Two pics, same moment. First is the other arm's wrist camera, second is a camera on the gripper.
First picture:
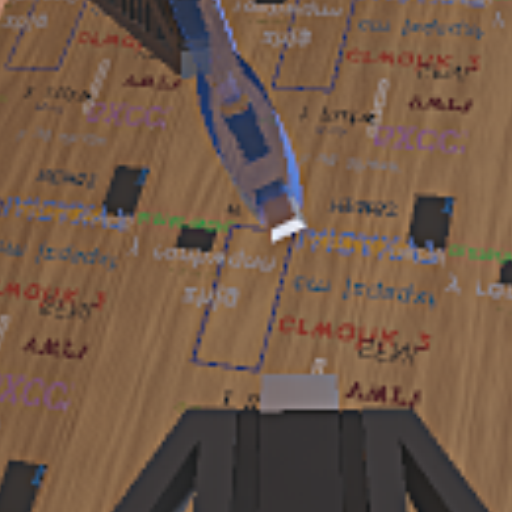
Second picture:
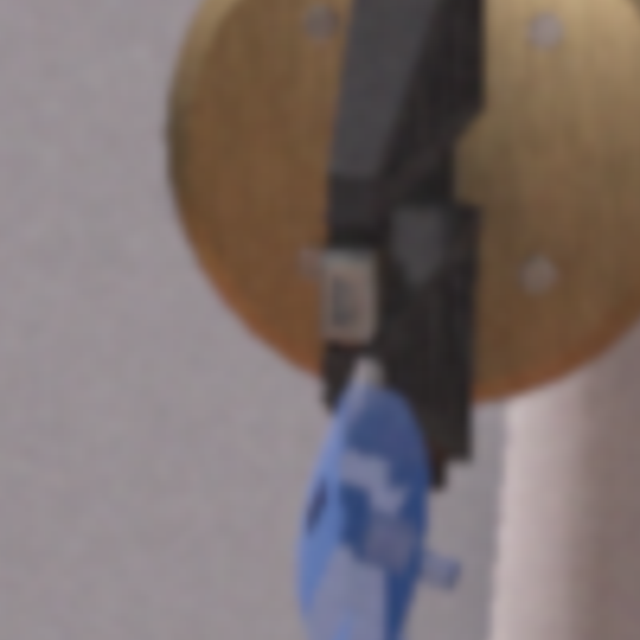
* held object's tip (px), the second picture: x=364, y=382

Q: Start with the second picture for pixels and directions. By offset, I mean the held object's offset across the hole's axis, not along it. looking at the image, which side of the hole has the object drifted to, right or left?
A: right

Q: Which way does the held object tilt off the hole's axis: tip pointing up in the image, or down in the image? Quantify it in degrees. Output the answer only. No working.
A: up, 15°

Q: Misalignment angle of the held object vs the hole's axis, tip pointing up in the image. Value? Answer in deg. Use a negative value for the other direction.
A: 15
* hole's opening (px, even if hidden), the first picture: x=299, y=389
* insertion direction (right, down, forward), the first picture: [-0.01, 0.38, -0.92]
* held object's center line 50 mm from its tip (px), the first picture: x=203, y=25

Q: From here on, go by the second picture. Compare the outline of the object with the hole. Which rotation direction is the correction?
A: Counterclockwise
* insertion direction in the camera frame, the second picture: [0.16, -0.14, 0.98]

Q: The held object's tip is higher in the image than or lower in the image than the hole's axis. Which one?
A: lower

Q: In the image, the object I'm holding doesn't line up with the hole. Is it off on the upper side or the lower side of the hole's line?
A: lower
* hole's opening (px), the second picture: x=343, y=301

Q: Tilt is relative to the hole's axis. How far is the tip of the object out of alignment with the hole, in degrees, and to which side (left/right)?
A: 6 degrees, left

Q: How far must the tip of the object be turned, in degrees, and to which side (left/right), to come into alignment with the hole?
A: 6 degrees, right
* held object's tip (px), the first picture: x=286, y=229
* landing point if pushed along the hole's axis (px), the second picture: x=392, y=319
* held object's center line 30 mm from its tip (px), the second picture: x=362, y=588
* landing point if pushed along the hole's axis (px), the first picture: x=285, y=352
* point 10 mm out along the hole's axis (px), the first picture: x=298, y=331

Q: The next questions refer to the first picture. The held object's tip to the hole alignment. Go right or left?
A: right

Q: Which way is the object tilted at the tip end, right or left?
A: Right

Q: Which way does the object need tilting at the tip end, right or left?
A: Left
